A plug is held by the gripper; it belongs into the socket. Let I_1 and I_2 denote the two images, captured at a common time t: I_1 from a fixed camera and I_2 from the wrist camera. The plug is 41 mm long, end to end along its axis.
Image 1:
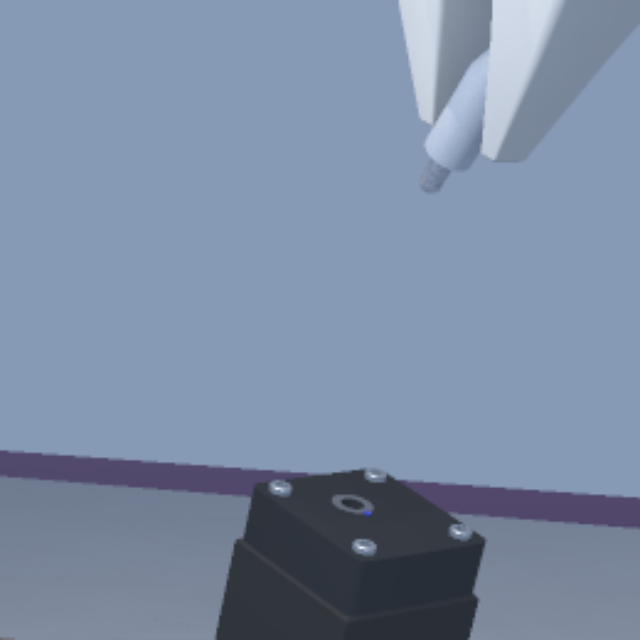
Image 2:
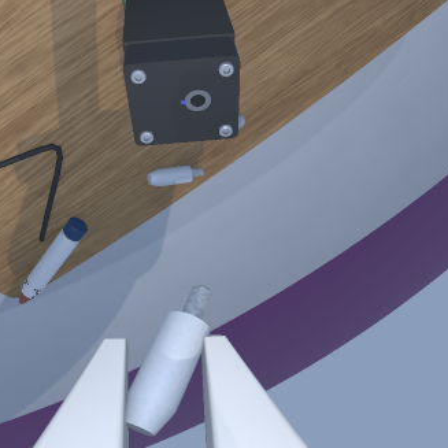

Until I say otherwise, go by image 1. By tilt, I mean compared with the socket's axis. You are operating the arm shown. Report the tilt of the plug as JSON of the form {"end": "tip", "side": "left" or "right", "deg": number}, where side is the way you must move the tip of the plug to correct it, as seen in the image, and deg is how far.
{"end": "tip", "side": "right", "deg": 16}
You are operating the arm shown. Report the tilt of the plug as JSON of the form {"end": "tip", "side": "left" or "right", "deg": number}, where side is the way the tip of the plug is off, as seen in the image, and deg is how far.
{"end": "tip", "side": "left", "deg": 16}
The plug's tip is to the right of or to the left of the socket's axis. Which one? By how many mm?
0.7 mm right
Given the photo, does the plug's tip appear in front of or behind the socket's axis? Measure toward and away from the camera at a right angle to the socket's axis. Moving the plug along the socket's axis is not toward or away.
In front
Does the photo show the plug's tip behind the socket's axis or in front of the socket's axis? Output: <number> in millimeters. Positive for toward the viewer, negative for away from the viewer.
7.4
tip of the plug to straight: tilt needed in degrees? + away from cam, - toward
-19°
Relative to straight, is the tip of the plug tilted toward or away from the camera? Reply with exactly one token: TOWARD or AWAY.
AWAY
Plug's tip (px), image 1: (427, 187)
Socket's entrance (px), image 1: (352, 503)
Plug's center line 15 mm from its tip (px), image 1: (456, 140)
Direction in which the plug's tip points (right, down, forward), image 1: [-0.37, 0.62, 0.69]
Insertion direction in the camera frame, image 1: [-0.17, 0.89, 0.42]
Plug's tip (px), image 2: (203, 289)
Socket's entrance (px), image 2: (197, 100)
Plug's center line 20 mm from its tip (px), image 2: (174, 353)
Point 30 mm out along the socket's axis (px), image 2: (205, 153)
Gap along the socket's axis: 85.3 mm
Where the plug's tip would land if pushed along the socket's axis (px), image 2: (182, 92)
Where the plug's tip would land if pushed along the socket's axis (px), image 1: (352, 516)
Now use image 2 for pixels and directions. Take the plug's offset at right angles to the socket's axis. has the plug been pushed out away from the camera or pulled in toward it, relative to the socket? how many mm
pulled in toward the camera, 5.0 mm
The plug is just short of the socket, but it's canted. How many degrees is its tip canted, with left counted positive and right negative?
-24°
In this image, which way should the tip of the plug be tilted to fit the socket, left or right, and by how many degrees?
Left, 24 degrees
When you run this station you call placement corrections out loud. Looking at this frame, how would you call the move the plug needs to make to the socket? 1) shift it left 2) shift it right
2
